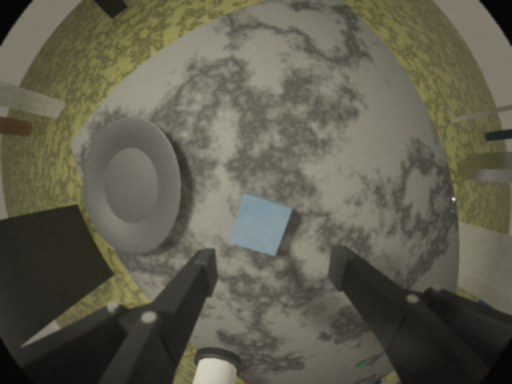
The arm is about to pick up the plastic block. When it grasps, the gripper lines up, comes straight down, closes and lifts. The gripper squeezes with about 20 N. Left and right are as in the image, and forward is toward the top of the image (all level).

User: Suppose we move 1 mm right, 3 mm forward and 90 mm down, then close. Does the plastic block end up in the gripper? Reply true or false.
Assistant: false

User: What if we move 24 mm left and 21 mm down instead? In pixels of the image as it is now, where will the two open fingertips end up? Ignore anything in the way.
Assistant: (191, 249) and (287, 250)

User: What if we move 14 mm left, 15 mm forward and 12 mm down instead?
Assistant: (198, 234) and (305, 234)
